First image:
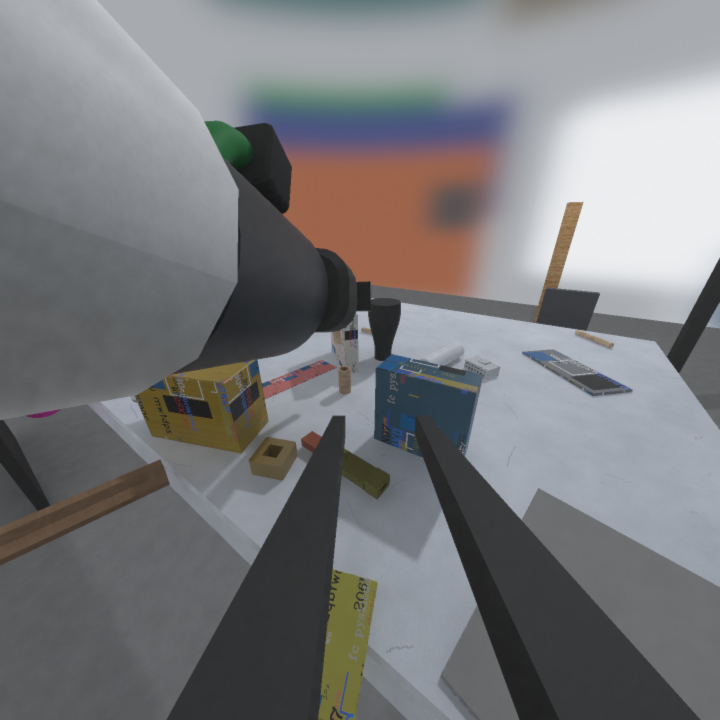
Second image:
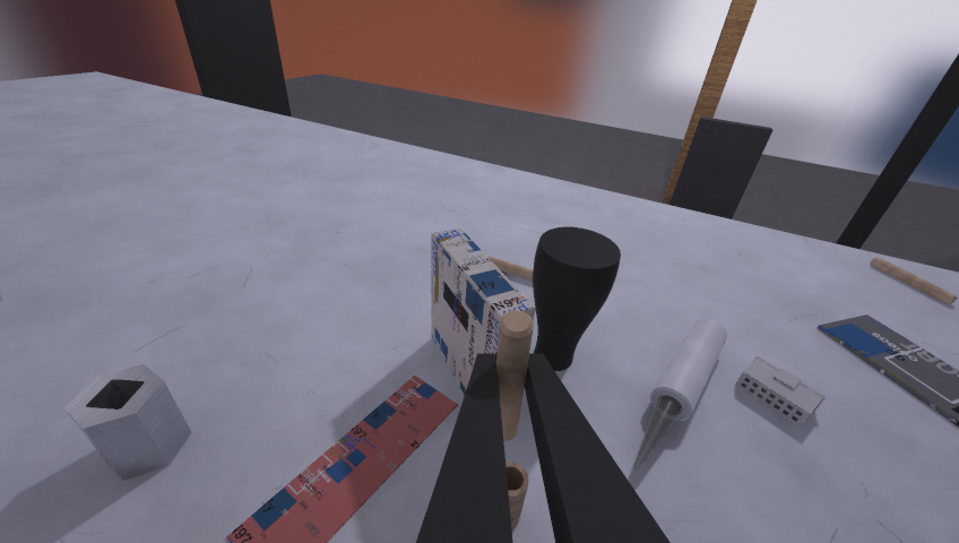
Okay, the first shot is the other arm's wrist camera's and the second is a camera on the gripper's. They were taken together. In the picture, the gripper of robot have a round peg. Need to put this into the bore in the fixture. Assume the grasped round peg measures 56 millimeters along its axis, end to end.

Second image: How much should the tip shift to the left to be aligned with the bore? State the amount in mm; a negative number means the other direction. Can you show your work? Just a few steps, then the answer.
Tip at (505, 429), bore at (511, 478)
Gap along the axis ≈ 26.9 mm
Pushed straight in, it lands at (497, 475)
Its miss has a component of 14.2 px to the left
Scale that way ≈ 2.83 px/mm
Offset = 14.2 / 2.83 = 5.0 mm
=> -5.0
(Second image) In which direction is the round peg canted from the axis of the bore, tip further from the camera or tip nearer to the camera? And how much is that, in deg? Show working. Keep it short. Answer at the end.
Tip at (505, 429)
50 mm back along its center line: (514, 338)
If it were straight, that would be at (525, 310)
The difference has a component of 26.5 px nearer to the camera
At about 2.69 px/mm, that's 26.5 / 2.69 = 9.9 mm
Its top leans asin(9.9 / 50) = 11° that way, so its tip points further from the camera
=> 11° further
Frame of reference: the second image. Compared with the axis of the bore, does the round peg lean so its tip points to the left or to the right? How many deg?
1° right
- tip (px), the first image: (338, 343)
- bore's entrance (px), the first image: (344, 368)
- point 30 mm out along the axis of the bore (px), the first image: (343, 340)
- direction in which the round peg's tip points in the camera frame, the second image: [0.00, 0.71, 0.71]
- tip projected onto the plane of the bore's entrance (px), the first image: (339, 368)
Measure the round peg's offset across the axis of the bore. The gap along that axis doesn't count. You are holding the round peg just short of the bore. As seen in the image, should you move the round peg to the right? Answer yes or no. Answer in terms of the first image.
Yes
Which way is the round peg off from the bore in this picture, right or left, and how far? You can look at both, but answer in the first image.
Left, 4.7 mm
